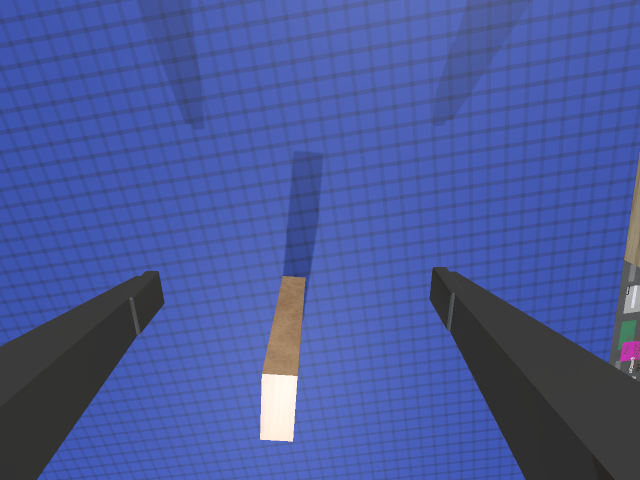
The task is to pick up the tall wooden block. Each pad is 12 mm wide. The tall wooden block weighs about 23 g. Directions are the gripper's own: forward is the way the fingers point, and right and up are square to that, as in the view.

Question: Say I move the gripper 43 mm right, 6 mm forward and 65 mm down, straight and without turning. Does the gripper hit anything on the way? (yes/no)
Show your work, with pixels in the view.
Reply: Path of the gripper's tip: (296, 285) to (393, 402)
Height above the table: 70 mm to 65 mm
After 66 mm, a finger hits the tall wooden block at (260, 435).
Answer: yes

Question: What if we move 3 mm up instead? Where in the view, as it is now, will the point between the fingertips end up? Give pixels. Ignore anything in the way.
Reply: (296, 278)

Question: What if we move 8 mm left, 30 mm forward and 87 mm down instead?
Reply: (291, 401)

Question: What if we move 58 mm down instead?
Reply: (301, 401)

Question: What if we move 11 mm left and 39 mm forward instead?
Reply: (279, 249)

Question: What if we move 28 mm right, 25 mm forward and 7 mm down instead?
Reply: (359, 273)

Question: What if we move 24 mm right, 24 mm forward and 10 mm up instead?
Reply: (353, 238)

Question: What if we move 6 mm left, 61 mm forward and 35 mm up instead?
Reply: (290, 170)

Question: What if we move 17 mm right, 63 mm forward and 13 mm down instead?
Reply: (334, 253)
